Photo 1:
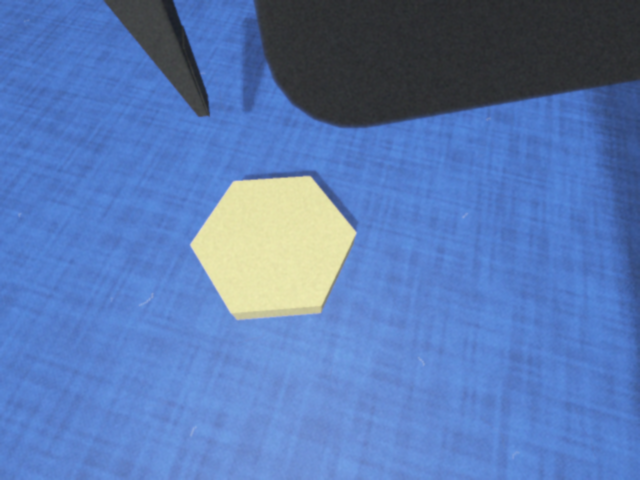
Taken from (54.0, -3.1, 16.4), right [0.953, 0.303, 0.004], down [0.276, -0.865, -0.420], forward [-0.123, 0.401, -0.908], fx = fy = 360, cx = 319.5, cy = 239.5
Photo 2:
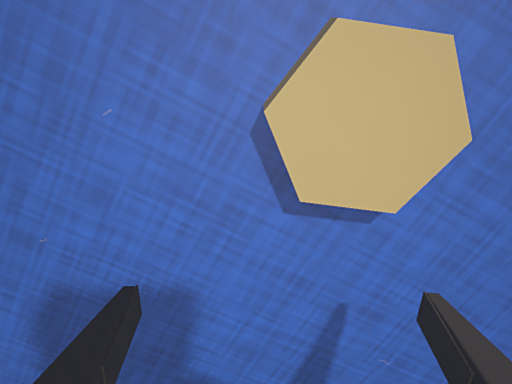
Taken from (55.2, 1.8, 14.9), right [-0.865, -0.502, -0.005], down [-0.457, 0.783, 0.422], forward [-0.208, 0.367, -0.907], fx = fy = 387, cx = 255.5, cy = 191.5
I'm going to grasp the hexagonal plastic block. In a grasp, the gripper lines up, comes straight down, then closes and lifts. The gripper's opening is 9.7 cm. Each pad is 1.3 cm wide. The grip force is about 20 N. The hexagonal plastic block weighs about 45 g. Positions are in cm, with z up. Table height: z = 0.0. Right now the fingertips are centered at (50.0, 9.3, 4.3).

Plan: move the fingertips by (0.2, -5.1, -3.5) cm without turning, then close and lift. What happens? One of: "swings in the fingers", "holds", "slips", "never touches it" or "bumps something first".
holds

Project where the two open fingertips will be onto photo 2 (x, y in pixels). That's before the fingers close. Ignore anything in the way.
(214, 143) and (469, 149)

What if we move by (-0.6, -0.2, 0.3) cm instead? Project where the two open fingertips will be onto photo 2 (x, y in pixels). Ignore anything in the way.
(156, 309) and (439, 315)

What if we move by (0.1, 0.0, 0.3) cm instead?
(135, 304) and (421, 311)
